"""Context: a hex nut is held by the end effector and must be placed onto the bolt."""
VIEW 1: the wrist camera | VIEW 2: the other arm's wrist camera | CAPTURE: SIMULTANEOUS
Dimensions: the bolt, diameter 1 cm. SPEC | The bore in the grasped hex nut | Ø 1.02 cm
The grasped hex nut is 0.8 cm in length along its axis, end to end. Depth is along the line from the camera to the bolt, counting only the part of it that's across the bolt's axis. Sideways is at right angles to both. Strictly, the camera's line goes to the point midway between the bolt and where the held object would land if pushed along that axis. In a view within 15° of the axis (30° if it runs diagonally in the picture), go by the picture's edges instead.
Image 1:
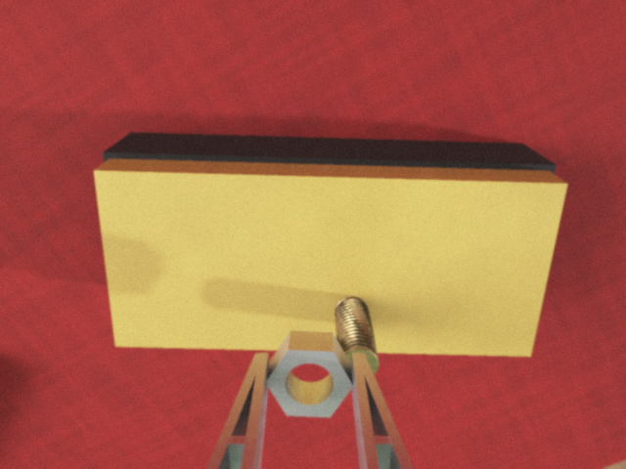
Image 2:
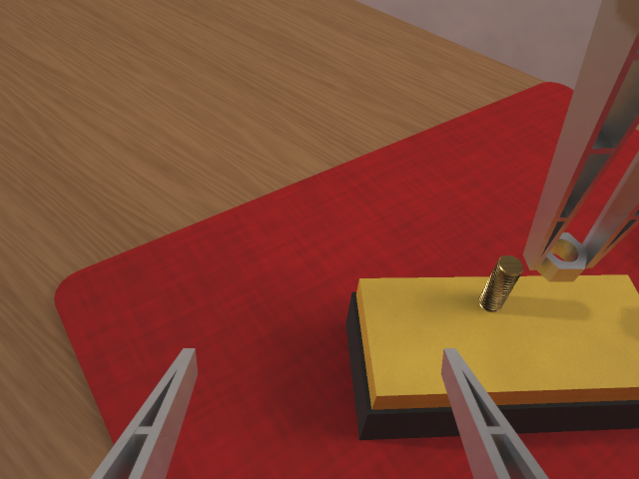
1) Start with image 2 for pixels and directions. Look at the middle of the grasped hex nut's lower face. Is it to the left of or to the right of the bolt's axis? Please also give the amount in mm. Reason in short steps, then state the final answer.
Leading end at (553, 264), bolt at (511, 264)
Gap along the axis ≈ 7.1 mm
Pushed straight on, it lands at (545, 275)
Its miss has a component of 35.5 px right
Scale that way ≈ 2.82 px/mm
Offset = 35.5 / 2.82 = 12.6 mm
So: Right, 12.6 mm
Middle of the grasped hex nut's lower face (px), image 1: (310, 362)
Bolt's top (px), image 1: (359, 365)
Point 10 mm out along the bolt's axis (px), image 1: (362, 392)
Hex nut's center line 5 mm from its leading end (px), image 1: (309, 375)
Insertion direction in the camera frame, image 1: [0.00, -0.38, 0.92]
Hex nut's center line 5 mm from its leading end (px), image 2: (559, 256)
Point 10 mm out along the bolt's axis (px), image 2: (520, 247)
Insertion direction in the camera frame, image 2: [-0.07, 0.66, 0.75]
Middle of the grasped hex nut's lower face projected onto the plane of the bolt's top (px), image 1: (310, 344)
